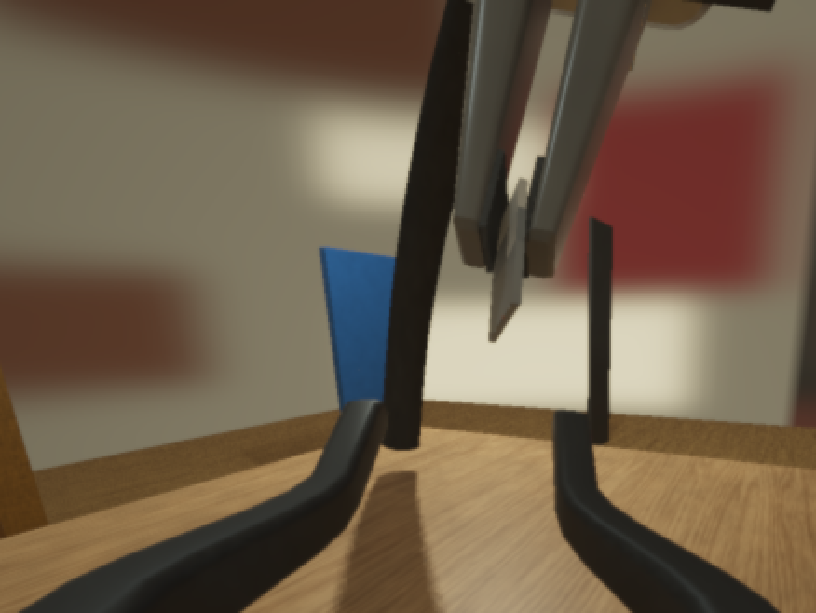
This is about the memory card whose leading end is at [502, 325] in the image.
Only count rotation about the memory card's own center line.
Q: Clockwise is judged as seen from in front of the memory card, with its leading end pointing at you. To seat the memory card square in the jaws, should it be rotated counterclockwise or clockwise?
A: counterclockwise

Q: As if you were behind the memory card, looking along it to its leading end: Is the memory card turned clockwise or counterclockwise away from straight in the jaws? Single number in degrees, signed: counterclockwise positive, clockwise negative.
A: +19

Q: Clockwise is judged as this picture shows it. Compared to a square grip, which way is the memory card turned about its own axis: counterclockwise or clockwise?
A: clockwise

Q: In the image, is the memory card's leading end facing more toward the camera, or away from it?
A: toward
